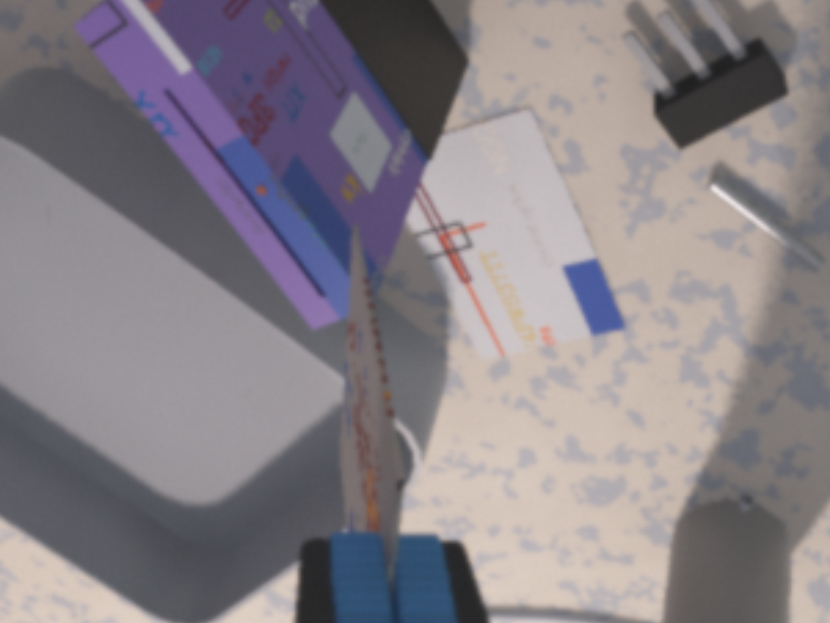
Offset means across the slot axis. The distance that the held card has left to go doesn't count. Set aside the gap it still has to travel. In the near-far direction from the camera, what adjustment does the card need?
Move it nearer the camera.
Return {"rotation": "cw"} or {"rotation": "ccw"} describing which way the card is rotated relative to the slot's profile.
{"rotation": "cw"}
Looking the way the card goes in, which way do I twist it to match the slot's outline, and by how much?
Counterclockwise, 35°
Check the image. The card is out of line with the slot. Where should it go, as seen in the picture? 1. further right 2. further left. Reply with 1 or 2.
2
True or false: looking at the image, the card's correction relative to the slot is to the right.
False
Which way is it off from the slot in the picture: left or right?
Right
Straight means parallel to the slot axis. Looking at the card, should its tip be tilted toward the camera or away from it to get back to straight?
toward
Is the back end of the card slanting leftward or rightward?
It slants rightward.
